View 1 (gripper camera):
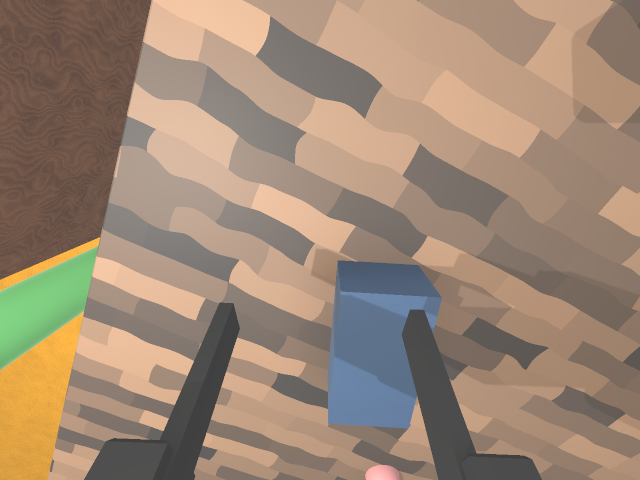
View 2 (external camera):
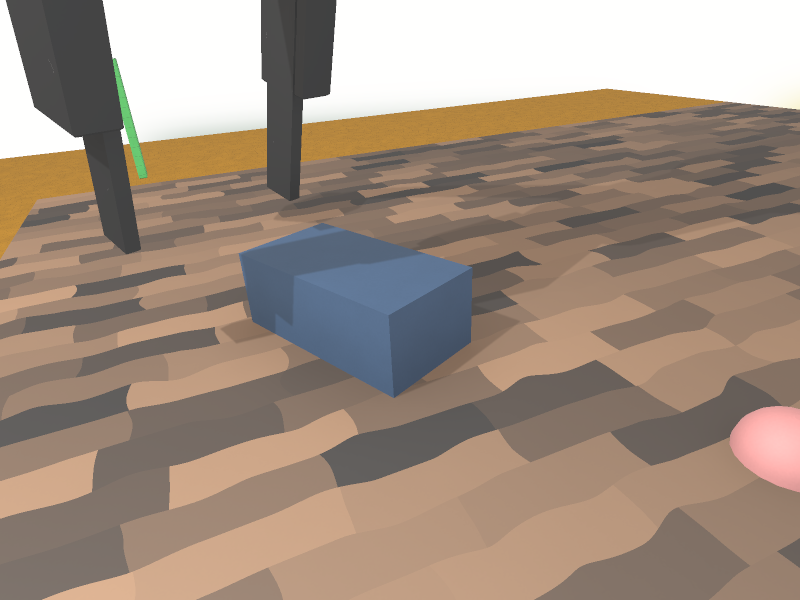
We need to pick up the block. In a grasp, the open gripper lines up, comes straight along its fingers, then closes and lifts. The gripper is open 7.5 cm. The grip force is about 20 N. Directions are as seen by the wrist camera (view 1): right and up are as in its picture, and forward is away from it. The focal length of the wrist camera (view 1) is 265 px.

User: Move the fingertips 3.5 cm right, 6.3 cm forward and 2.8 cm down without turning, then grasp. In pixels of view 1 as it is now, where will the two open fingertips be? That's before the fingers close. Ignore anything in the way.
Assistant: [317, 329] and [427, 333]

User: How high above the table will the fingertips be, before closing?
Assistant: 1.0 cm

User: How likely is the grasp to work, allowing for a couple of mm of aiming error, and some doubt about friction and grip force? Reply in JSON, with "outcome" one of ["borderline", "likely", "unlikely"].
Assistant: {"outcome": "likely"}
